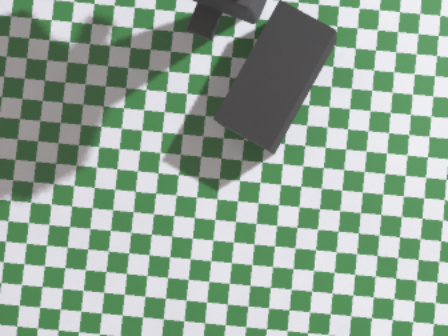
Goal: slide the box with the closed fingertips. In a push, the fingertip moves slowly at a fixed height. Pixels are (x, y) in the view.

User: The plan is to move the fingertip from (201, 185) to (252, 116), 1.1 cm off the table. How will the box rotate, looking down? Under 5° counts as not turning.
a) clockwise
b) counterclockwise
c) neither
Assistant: c
